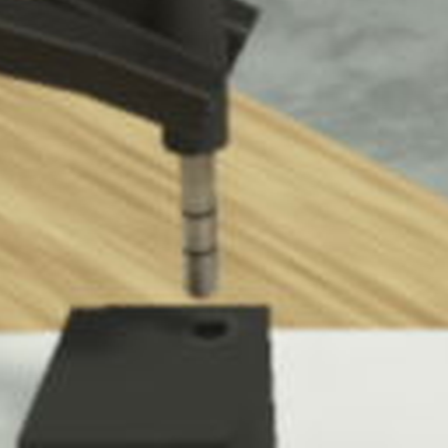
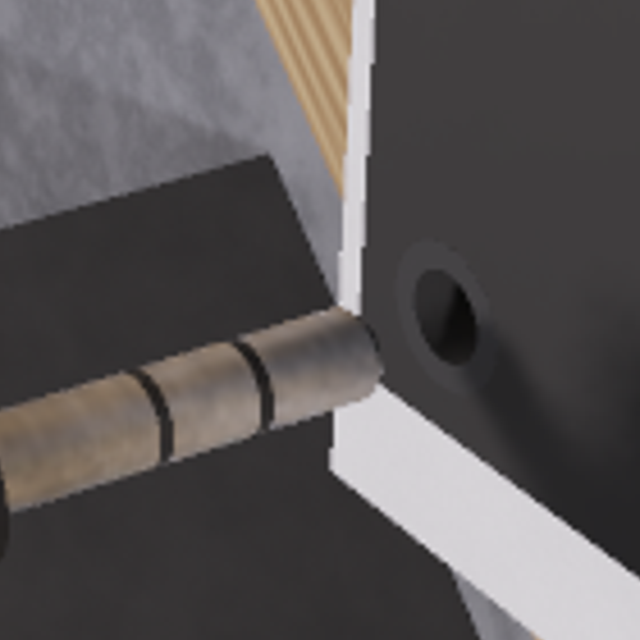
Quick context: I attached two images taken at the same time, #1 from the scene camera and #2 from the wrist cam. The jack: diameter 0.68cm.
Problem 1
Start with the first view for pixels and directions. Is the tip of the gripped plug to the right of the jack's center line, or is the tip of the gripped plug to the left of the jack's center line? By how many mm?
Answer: Left, 1 mm

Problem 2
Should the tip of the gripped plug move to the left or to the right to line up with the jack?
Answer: Right

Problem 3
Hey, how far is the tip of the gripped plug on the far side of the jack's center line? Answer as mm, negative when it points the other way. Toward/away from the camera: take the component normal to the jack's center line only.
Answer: 0

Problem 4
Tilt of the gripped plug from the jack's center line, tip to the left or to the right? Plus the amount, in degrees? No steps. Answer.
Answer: Left, 1°

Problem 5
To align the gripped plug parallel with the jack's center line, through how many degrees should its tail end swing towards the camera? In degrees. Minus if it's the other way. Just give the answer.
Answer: 1
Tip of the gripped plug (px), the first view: (201, 293)
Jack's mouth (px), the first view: (210, 329)
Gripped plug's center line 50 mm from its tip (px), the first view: (192, 38)
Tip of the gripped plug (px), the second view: (362, 349)
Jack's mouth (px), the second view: (445, 317)
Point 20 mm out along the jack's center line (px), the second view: (196, 395)
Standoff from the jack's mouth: 8 mm
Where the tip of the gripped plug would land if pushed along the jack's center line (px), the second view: (457, 319)
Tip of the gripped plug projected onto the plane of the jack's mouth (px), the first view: (203, 331)
